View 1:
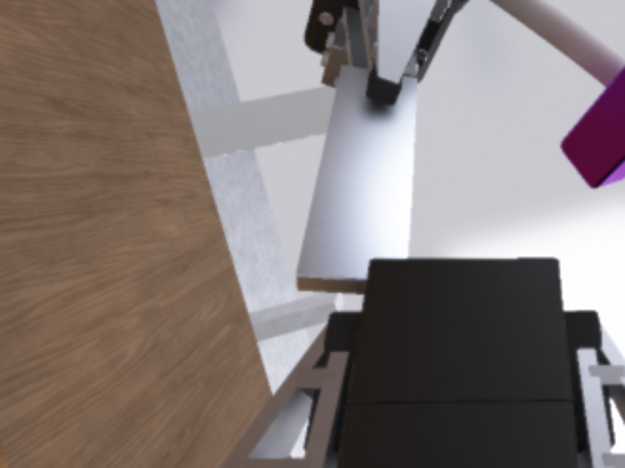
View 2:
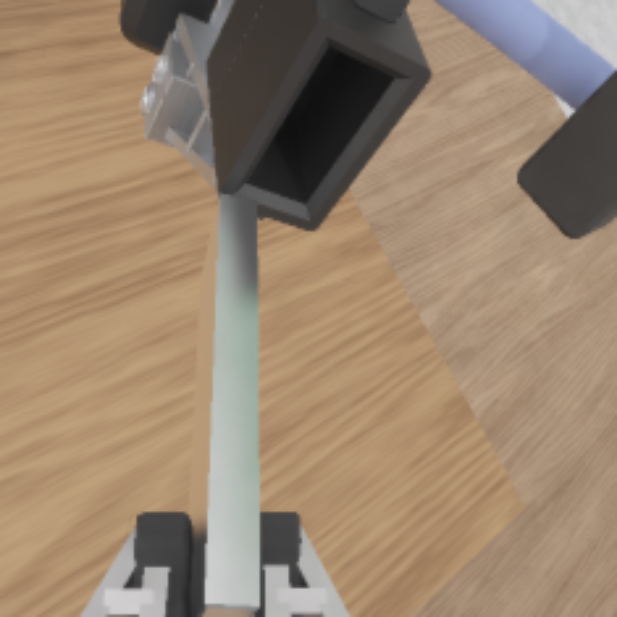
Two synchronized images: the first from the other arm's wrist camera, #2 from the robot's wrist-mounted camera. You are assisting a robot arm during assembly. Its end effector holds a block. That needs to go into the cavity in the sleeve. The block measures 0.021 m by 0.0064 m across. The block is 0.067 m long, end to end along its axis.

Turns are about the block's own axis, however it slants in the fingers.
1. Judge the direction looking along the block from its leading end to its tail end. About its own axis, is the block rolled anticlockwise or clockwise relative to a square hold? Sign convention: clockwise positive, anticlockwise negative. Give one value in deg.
-12.4

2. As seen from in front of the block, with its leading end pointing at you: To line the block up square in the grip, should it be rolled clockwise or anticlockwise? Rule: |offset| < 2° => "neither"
clockwise
